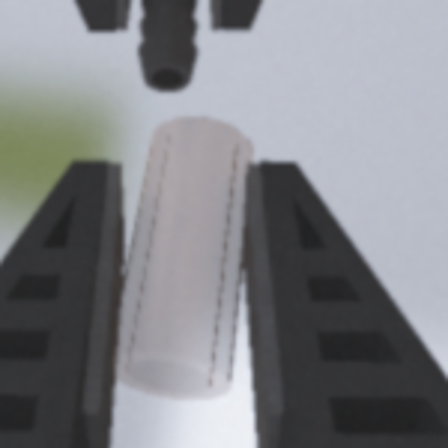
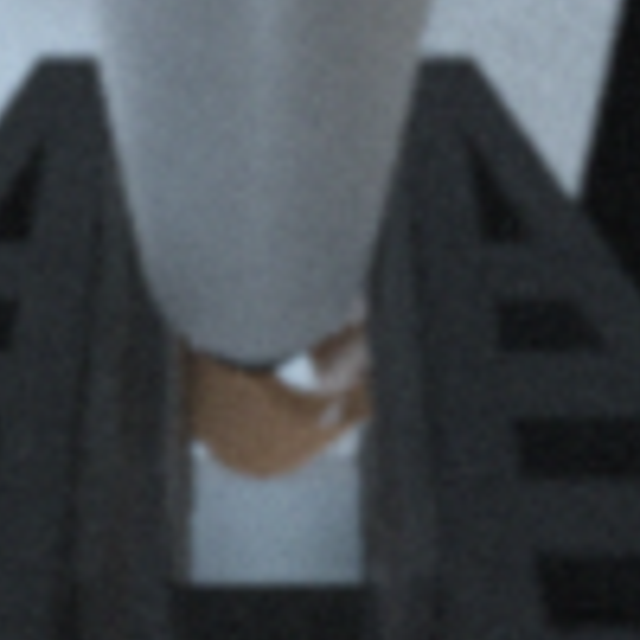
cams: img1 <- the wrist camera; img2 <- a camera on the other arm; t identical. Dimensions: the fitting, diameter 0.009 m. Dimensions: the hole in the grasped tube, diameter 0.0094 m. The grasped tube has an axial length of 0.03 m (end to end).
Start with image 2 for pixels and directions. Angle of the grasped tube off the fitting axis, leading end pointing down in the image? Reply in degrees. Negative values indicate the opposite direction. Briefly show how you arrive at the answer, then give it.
Leading end at (322, 321)
20 mm back along its center line: (279, 370)
If it were straight, that would be at (313, 371)
The difference has a component of 0.8 px up in the image
At about 13.2 px/mm, that's 0.8 / 13.2 = 0.1 mm
Its rear end leans asin(0.1 / 20) = 0° that way
Answer: 0
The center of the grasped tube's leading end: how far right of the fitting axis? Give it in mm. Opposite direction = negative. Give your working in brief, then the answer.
Leading end at (322, 321), fitting at (254, 314)
Gap along the axis ≈ 9.9 mm
Pushed straight on, it lands at (327, 291)
Its miss has a component of 72.9 px right
Scale that way ≈ 14.97 px/mm
Offset = 72.9 / 14.97 = 4.9 mm
Answer: 4.9
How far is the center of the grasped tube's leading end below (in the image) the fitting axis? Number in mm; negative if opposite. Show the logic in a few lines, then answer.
Leading end at (322, 321), fitting at (254, 314)
Gap along the axis ≈ 9.9 mm
Pushed straight on, it lands at (327, 291)
Its miss has a component of 22.5 px up in the image
Scale that way ≈ 15.73 px/mm
Offset = 22.5 / 15.73 = 1.4 mm
Answer: -1.4
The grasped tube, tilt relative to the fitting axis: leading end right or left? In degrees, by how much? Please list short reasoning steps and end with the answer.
Leading end at (322, 321)
20 mm back along its center line: (279, 370)
If it were straight, that would be at (313, 371)
The difference has a component of 34.0 px left
At about 12.32 px/mm, that's 34.0 / 12.32 = 2.8 mm
Its rear end leans asin(2.8 / 20) = 8° that way, so its leading end points right
Answer: 8° right
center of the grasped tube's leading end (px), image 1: (202, 144)
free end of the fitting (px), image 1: (167, 78)
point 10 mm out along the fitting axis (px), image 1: (166, 138)
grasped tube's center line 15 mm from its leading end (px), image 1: (187, 250)
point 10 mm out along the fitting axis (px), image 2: (254, 343)
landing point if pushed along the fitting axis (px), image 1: (201, 84)
